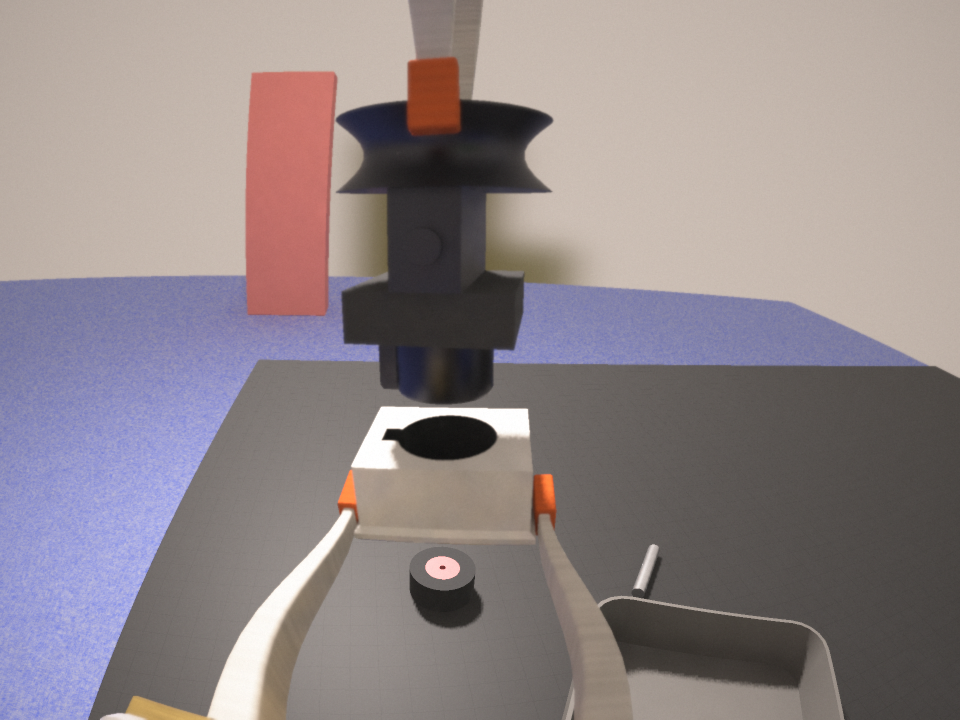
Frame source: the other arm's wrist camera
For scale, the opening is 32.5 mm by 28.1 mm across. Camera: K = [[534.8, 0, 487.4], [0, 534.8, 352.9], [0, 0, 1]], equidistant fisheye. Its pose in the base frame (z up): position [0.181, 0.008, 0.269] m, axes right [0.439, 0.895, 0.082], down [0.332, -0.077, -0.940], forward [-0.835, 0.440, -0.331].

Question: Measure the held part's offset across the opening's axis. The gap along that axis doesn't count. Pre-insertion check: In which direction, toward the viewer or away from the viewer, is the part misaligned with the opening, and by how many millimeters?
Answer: Away from the viewer, 5.0 mm
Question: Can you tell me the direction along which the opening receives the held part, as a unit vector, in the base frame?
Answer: [0.05, 0.07, -1.00]
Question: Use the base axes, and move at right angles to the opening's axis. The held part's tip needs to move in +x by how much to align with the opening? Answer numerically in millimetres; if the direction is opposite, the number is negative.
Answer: +4.8
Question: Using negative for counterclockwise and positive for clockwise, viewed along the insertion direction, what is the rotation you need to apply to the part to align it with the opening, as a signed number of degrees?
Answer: -5°
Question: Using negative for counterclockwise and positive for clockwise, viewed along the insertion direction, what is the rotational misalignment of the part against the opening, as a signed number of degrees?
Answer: +5°
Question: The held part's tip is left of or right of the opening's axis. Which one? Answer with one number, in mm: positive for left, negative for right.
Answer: +0.2
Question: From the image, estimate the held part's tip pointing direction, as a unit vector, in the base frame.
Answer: [0.09, 0.03, -1.00]
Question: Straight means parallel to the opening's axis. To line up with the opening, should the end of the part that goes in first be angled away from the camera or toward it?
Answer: away
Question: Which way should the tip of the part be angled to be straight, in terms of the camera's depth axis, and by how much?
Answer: Away from the camera, 3°
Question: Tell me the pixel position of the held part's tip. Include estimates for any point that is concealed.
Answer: [445, 388]
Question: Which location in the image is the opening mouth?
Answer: [447, 435]
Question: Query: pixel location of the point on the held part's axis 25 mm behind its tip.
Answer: [444, 299]
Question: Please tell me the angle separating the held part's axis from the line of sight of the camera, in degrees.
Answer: 71
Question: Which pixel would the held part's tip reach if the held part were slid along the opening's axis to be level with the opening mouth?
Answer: [446, 427]
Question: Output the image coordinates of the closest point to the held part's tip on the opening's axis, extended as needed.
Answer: [446, 395]
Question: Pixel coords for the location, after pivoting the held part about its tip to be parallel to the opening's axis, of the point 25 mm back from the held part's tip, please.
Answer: [442, 300]
